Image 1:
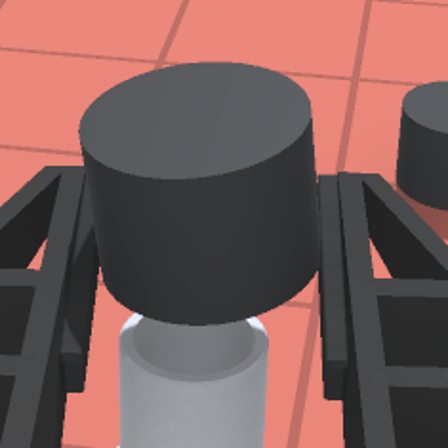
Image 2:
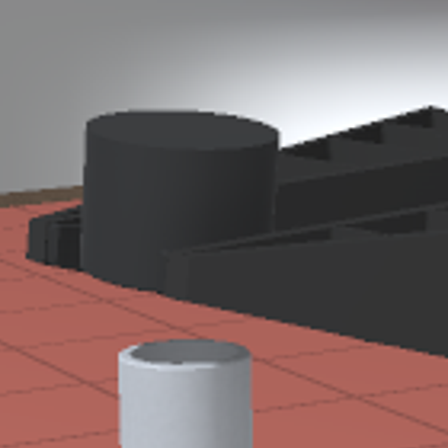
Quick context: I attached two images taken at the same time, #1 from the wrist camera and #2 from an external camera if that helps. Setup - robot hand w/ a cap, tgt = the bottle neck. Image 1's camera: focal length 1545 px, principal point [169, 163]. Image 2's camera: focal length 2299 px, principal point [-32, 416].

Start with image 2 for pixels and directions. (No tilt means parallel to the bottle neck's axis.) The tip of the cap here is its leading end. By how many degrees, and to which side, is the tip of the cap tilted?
4.7° to the left

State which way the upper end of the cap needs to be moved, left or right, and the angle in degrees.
Left, 4.7 degrees

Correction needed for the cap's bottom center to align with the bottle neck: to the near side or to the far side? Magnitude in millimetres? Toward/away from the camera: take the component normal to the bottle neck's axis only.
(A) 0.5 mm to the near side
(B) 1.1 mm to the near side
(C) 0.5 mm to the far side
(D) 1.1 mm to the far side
B

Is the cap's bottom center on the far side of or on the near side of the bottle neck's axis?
far side
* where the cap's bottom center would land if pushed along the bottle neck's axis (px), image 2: [176, 349]
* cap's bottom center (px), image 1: [211, 260]
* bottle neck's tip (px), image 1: [193, 337]
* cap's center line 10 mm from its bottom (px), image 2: [180, 168]
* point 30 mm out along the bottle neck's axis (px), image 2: [176, 40]

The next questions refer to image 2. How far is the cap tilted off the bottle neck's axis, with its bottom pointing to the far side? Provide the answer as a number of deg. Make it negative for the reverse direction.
4.8

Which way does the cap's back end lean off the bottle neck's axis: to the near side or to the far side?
near side
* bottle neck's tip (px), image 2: [184, 352]
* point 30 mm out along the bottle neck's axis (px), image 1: [199, 17]
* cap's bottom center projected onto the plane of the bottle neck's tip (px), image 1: [209, 337]
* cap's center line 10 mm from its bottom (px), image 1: [199, 157]
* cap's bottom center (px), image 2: [174, 269]
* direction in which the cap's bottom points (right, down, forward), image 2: [-0.03, 0.95, 0.32]

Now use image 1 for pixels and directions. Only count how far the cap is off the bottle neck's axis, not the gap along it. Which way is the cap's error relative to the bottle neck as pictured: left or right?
Right
